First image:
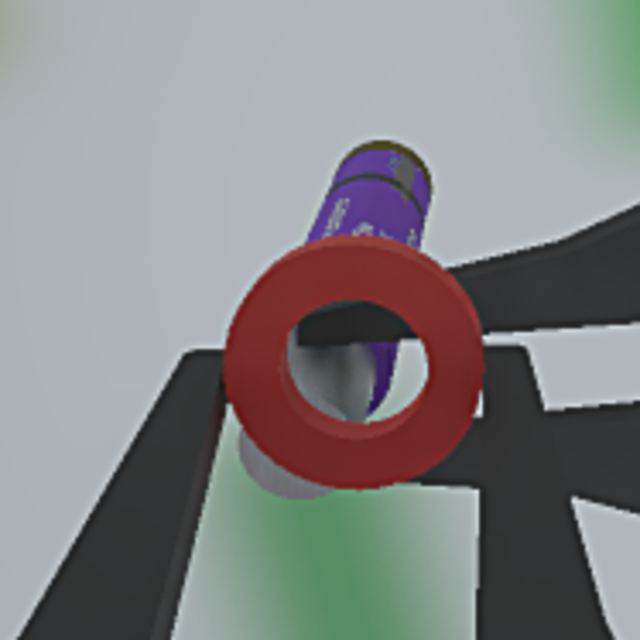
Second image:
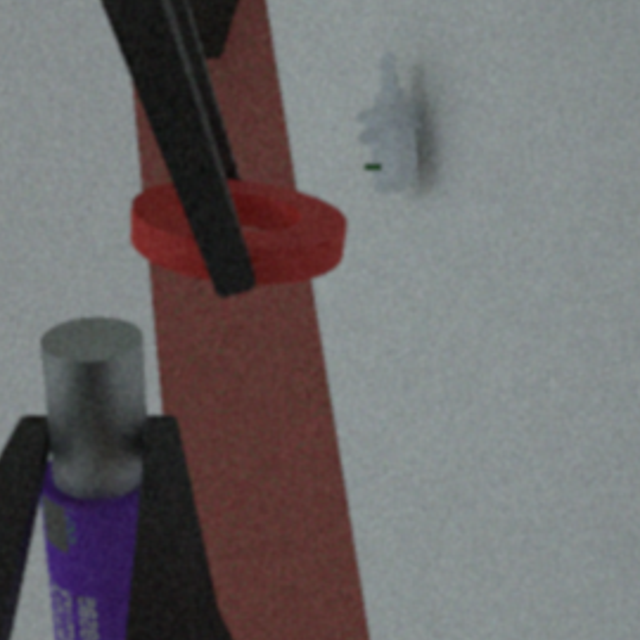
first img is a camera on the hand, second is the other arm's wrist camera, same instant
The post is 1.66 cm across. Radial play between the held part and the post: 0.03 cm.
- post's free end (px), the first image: (297, 447)
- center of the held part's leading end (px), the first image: (359, 355)
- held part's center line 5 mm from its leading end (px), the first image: (353, 369)
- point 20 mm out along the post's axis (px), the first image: (272, 524)
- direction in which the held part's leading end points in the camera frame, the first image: [-0.02, -0.23, 0.97]
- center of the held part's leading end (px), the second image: (236, 245)
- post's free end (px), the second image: (92, 338)
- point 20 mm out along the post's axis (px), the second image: (84, 220)
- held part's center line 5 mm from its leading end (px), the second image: (239, 211)
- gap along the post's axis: 20.2 mm
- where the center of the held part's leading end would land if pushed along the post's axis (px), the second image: (236, 371)
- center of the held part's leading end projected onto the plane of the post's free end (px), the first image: (376, 292)
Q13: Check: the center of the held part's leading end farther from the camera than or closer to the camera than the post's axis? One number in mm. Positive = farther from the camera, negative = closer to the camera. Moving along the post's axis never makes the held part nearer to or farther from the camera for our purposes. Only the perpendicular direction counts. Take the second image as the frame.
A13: -13.4
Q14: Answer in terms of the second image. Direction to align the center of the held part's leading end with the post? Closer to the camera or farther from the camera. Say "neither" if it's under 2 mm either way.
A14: farther
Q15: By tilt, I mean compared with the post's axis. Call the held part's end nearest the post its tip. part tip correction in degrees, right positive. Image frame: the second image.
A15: 5
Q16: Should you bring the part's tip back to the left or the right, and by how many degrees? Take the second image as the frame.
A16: The right, 5°
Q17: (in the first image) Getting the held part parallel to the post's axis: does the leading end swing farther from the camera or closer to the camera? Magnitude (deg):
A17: closer, 5 deg
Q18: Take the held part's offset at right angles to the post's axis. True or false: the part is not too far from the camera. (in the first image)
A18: True
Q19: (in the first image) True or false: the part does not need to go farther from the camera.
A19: False
